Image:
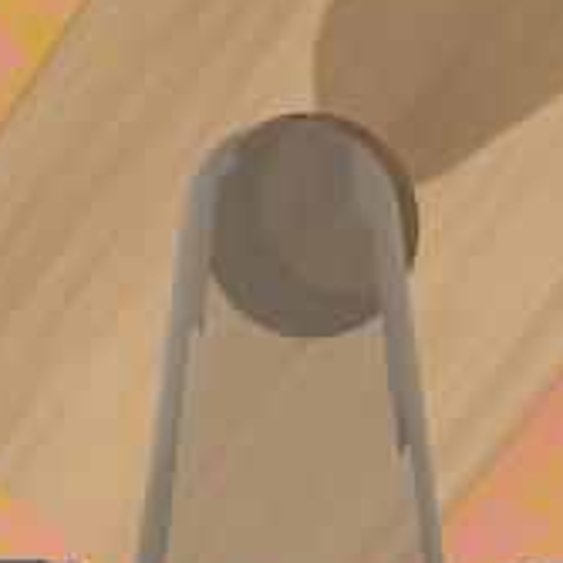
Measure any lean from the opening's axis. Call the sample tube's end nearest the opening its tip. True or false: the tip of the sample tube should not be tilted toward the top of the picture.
True
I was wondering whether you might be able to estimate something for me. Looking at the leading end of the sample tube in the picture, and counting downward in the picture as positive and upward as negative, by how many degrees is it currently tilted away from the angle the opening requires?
-15°
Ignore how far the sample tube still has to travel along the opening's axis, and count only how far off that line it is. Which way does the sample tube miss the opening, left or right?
right
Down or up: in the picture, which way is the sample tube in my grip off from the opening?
up
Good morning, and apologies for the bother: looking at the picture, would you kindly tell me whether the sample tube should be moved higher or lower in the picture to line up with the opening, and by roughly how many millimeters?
Lower, by 2.5 mm
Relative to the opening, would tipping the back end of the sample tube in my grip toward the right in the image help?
No
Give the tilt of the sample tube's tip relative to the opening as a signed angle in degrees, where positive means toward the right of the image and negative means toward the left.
-7°
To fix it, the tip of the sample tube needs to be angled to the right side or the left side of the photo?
It needs to be angled to the right side.
